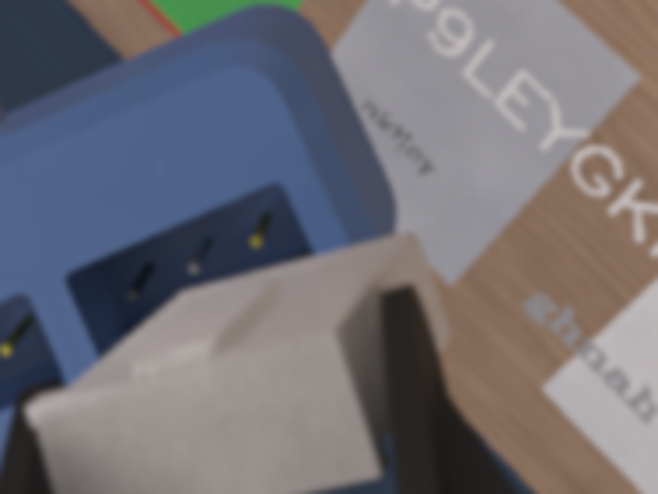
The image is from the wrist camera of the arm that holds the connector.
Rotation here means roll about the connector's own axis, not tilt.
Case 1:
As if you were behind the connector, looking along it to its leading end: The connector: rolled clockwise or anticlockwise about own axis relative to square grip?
anticlockwise

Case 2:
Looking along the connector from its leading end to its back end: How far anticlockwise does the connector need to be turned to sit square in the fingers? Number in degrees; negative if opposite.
2
